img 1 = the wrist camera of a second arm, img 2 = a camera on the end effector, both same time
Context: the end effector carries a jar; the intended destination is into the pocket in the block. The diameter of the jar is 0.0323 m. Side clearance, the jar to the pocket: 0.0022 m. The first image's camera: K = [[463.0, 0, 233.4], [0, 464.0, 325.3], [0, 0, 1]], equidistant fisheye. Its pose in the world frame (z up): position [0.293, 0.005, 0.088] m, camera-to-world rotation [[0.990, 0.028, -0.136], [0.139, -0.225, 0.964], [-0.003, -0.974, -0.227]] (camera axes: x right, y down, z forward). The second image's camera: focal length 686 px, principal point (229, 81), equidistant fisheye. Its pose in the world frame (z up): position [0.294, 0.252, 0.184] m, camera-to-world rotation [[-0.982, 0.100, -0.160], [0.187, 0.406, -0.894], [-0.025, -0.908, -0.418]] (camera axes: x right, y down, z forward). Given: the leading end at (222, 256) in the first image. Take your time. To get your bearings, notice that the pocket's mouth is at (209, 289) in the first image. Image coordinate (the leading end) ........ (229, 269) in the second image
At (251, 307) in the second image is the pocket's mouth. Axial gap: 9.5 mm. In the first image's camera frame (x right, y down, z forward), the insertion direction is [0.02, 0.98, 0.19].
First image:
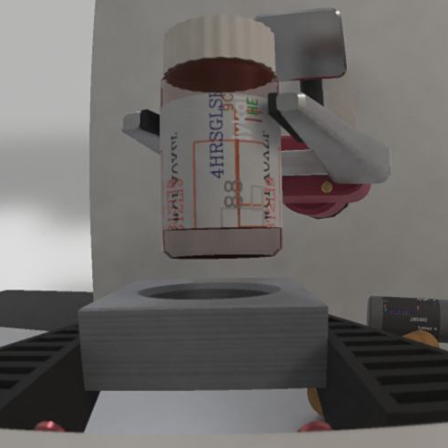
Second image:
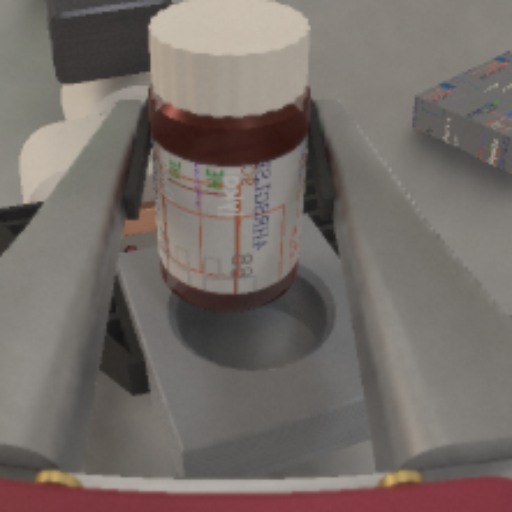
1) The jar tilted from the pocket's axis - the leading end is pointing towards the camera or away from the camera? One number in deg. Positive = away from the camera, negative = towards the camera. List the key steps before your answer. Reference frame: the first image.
Leading end at (222, 256)
50 mm back along its center line: (219, 77)
If it were straight, that would be at (219, 77)
The difference has a component of 0.0 px towards the camera
At about 1.18 px/mm, that's 0.0 / 1.18 = 0.0 mm
Its back end leans asin(0.0 / 50) = 0° that way
Final answer: 0
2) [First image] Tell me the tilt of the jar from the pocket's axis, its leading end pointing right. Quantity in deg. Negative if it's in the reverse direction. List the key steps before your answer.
Leading end at (222, 256)
50 mm back along its center line: (219, 77)
If it were straight, that would be at (219, 77)
The difference has a component of 0.0 px right
At about 3.66 px/mm, that's 0.0 / 3.66 = 0.0 mm
Its back end leans asin(0.0 / 50) = 0° that way
Final answer: 0
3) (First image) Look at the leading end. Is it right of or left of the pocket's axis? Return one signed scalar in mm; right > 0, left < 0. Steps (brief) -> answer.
Leading end at (222, 256), pocket at (209, 289)
Gap along the axis ≈ 9.5 mm
Pushed straight in, it lands at (223, 291)
Its miss has a component of 14.0 px right
Scale that way ≈ 3.61 px/mm
Offset = 14.0 / 3.61 = 3.9 mm
Final answer: +3.9
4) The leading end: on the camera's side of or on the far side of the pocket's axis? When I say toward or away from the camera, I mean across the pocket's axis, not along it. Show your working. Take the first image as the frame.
The first image: leading end at (222, 256), pocket at (209, 289)
The second image: leading end at (229, 269), pocket at (251, 307)
Let g be the gap along the axis, d the offset away from the first image's camera, and s the offset to the right in the first image
s ≈ 3.9 mm
In the first image it looks 8.9 mm out along the axis: 0.99 g + 0.11 d = 8.9
In the second image it looks 8.8 mm out along the axis: 0.7 g - 0.65 d - 0.29 s = 8.8
Solving: g = 9.5 mm, d = -5.0 mm
Final answer: camera's side
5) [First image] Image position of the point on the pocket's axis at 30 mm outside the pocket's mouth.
(206, 183)
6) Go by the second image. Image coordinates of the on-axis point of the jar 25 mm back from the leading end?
(229, 183)
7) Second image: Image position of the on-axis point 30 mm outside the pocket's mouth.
(254, 209)
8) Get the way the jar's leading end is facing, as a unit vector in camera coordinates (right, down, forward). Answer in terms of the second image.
[0.00, 0.90, 0.44]
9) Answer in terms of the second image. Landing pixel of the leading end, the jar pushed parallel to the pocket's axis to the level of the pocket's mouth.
(229, 297)
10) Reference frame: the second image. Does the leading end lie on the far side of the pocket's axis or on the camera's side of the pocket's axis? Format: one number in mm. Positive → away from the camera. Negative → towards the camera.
+3.1
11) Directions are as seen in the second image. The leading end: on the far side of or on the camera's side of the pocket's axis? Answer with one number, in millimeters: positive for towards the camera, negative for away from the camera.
-3.1
